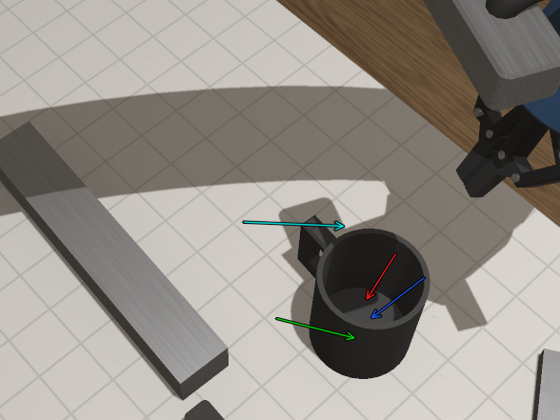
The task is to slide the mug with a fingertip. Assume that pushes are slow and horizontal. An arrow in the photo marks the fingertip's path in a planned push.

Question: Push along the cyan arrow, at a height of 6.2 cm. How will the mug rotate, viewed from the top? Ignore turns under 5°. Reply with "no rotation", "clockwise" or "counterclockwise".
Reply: clockwise
